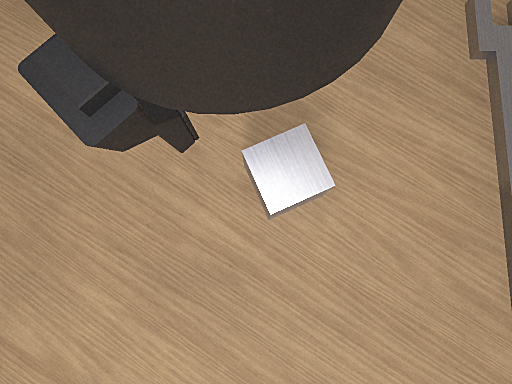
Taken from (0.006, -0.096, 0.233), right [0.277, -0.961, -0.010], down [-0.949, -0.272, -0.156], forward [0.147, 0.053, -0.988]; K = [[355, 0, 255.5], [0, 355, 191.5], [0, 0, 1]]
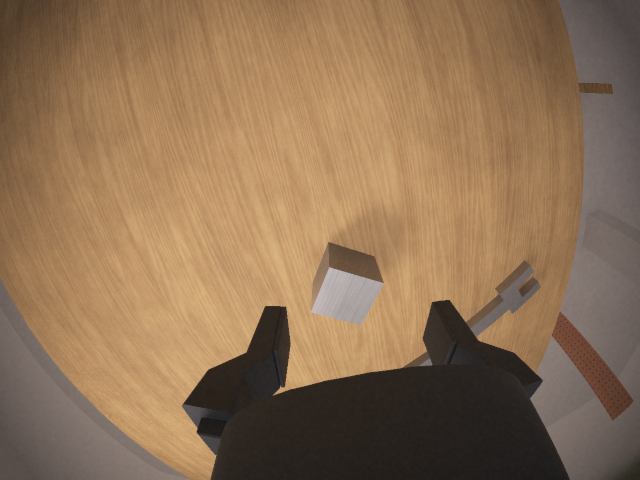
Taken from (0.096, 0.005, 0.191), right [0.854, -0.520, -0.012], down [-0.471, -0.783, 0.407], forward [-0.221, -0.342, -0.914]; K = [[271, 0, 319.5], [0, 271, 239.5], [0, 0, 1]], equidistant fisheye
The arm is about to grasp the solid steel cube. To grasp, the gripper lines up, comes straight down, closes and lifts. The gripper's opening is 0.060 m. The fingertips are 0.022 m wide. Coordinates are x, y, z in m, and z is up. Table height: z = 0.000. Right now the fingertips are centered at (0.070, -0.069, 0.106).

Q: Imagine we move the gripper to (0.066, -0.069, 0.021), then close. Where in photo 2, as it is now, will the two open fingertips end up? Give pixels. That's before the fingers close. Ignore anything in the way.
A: (297, 244) and (383, 243)

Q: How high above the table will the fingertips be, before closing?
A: 0.021 m

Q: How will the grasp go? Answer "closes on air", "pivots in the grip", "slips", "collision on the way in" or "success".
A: slips

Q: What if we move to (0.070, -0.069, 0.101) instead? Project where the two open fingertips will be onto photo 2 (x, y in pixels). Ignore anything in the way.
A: (289, 318) and (423, 313)

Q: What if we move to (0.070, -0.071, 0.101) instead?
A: (292, 321) and (424, 316)
